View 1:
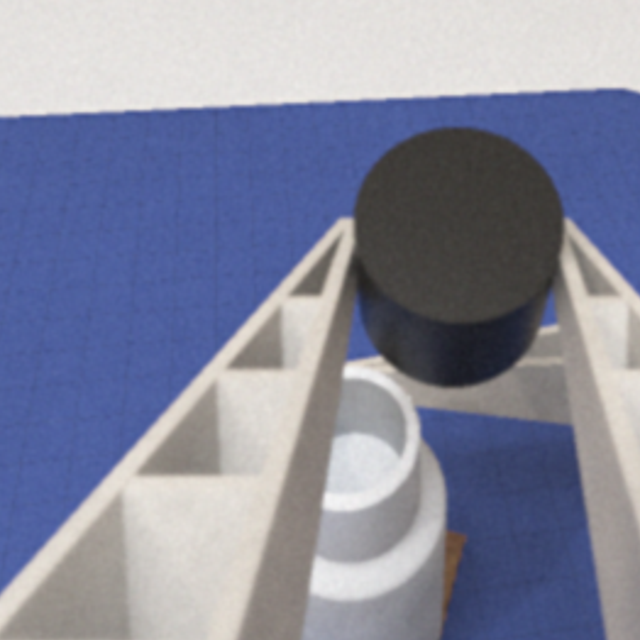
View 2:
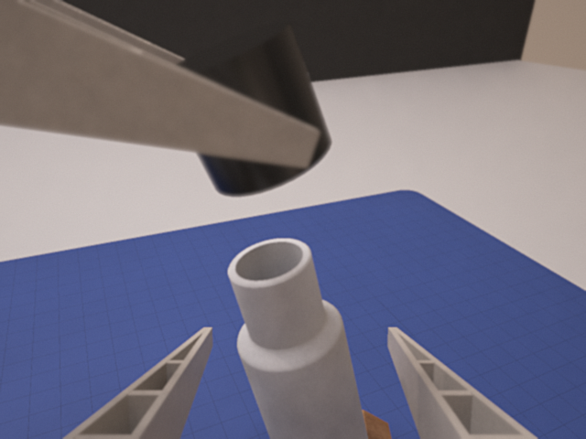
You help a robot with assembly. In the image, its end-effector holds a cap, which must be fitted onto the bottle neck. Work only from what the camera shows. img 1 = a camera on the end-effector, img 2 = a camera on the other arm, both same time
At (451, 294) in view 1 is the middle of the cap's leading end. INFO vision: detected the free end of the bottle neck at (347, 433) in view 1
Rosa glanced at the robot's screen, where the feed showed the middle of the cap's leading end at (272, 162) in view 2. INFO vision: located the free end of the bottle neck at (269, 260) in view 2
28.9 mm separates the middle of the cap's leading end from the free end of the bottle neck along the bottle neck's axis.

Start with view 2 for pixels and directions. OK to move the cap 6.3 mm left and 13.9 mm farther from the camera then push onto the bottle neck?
Not yet. Tilt the cap's tail end 9.1° right and 2.1° farther from the camera, pivoting on its leading end. Then make that move, and slide it straight on.

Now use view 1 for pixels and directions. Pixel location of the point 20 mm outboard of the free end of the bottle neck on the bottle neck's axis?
(340, 363)

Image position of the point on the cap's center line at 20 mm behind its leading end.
(458, 225)

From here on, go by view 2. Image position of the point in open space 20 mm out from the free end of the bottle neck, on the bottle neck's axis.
(247, 186)

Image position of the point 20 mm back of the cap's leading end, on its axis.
(227, 60)

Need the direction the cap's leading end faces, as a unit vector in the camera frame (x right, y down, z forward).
[0.35, 0.79, 0.50]

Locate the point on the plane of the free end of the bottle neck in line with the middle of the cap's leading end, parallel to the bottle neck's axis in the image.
(303, 283)

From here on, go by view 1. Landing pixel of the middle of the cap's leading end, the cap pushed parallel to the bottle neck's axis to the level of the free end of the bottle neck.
(447, 401)

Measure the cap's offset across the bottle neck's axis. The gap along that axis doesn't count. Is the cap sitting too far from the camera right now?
Yes

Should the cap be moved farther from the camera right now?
No

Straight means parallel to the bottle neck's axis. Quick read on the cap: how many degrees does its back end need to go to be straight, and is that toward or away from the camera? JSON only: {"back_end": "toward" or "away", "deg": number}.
{"back_end": "away", "deg": 9.3}

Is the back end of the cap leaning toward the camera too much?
Yes
